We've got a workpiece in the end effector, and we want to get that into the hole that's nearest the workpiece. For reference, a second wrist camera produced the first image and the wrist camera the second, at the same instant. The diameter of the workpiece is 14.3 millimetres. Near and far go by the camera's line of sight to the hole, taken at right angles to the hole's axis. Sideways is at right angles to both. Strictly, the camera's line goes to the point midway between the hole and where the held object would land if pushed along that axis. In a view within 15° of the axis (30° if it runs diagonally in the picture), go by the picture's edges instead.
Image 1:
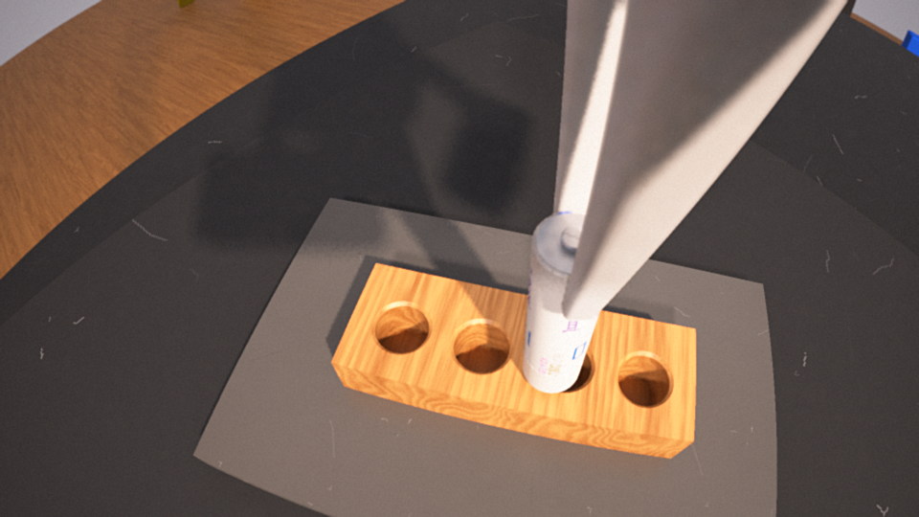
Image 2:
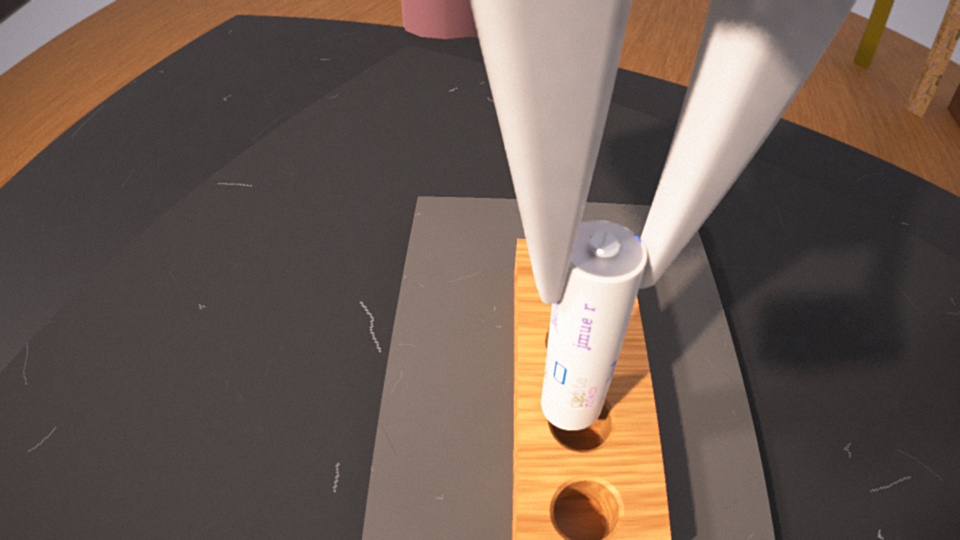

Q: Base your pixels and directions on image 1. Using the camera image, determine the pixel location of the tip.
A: [550, 366]
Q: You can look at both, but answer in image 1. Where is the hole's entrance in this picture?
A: [564, 363]
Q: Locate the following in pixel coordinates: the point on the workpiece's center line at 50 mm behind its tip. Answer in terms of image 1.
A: [575, 242]
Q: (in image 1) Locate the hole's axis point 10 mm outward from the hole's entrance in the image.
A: [571, 345]
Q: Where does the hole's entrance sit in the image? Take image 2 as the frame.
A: [582, 420]
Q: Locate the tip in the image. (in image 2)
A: [571, 403]
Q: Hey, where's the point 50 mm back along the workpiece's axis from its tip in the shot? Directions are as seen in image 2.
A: [603, 247]
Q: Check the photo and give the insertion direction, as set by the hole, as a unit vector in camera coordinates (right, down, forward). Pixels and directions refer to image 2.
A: [-0.01, 0.65, 0.76]
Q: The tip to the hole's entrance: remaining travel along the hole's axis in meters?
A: 0.0019 m
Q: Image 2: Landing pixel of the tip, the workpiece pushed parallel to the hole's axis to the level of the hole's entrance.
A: [570, 407]
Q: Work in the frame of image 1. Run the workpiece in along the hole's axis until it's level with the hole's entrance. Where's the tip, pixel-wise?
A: [549, 370]
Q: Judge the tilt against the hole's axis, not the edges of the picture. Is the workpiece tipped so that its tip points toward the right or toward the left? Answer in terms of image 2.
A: Its tip points toward the right.
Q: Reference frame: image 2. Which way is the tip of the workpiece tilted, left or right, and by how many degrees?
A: Right, 3.7 degrees
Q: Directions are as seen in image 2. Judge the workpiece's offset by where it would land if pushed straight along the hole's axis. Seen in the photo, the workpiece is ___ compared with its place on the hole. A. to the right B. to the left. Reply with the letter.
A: B
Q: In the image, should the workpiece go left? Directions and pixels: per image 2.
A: No
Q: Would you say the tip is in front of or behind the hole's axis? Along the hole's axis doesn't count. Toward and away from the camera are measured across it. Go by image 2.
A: behind
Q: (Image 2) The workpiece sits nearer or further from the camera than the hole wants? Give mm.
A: Further, 2.1 mm.
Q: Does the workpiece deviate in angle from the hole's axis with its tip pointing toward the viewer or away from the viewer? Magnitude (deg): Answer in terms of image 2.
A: toward, 2.2°
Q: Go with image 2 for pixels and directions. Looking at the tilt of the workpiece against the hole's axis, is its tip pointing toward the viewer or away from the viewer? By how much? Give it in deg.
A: toward, 2.2°
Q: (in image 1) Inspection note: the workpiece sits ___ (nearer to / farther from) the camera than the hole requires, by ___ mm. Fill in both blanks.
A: Nearer to, 3.3 mm
